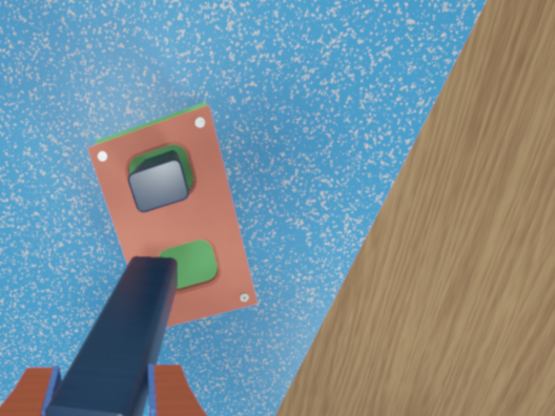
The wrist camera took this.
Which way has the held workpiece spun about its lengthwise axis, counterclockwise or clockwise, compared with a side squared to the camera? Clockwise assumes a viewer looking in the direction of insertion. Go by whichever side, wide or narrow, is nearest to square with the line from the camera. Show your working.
Across its tip, its midline runs from (132, 271) to (176, 273)
Square to the camera, that would run from (133, 264) to (174, 280)
So it's rolled about 21° counterclockwise
Answer: counterclockwise

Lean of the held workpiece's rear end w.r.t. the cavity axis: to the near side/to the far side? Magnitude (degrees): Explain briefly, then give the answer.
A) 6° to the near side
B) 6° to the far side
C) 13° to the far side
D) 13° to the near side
Tip at (154, 272)
50 mm back along its center line: (126, 341)
If it were straight, that would be at (147, 325)
The difference has a component of 16.5 px to the far side
At about 2.98 px/mm, that's 16.5 / 2.98 = 5.5 mm
Its rear end leans asin(5.5 / 50) = 6° that way, so its tip points to the near side
Answer: B

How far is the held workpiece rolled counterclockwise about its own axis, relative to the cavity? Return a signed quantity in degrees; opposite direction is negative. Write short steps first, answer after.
Across its tip, its midline runs from (132, 271) to (176, 273)
Matched to the cavity, that would run from (133, 277) to (175, 267)
So it's rolled about 17° clockwise
Answer: -17

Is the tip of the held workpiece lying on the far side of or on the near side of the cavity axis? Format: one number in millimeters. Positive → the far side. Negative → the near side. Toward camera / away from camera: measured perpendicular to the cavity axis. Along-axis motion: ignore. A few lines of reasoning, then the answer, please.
Tip at (154, 272), cavity at (187, 266)
Gap along the axis ≈ 28.9 mm
Pushed straight in, it lands at (156, 253)
Its miss has a component of 13.9 px to the near side
Scale that way ≈ 2.0 px/mm
Offset = 13.9 / 2.0 = 7.0 mm
Answer: -7.0

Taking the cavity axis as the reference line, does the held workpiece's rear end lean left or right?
left

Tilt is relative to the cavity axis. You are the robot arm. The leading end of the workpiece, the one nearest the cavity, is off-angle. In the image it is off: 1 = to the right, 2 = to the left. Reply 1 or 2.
1

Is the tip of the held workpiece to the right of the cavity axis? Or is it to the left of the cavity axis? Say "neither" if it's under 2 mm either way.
left

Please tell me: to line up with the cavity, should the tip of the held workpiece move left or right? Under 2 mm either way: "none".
right
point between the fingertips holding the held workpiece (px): (104, 373)
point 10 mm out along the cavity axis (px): (188, 273)
